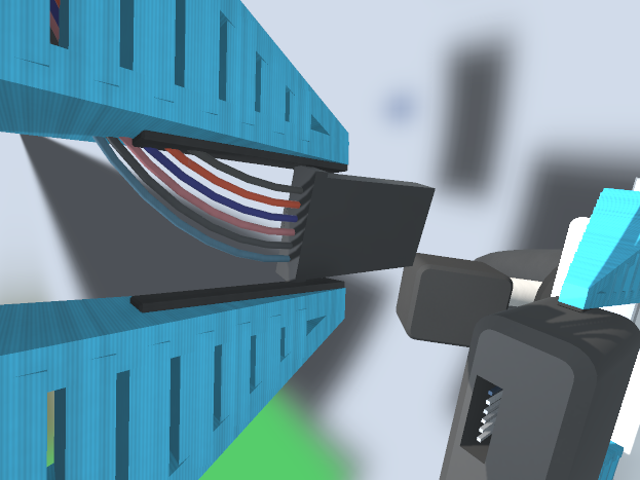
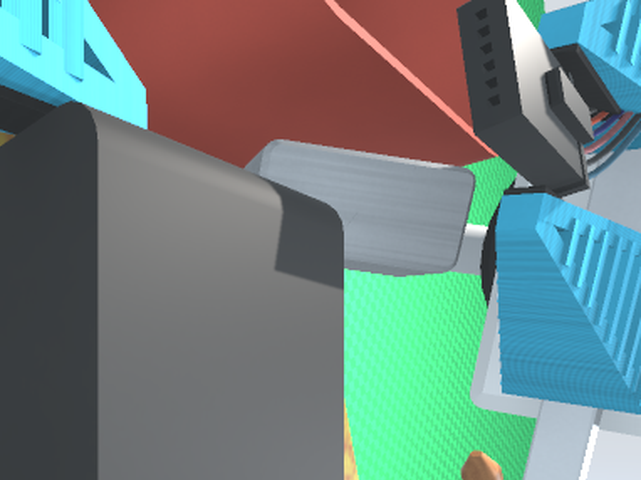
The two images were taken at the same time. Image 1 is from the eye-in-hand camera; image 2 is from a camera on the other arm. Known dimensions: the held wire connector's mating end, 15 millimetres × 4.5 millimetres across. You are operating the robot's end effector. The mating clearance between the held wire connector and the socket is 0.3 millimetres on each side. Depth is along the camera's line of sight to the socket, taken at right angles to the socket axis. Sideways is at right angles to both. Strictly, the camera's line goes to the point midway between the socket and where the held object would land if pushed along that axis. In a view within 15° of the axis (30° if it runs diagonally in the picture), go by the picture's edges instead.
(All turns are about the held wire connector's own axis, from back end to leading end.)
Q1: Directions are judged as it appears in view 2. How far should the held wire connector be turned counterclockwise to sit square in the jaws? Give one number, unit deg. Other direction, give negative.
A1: -18
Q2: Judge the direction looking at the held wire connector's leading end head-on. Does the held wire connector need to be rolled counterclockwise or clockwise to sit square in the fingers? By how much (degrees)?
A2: clockwise, 18 degrees
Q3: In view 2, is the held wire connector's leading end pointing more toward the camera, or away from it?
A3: toward
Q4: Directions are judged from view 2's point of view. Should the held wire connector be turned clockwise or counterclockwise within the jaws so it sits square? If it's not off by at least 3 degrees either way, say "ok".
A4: clockwise
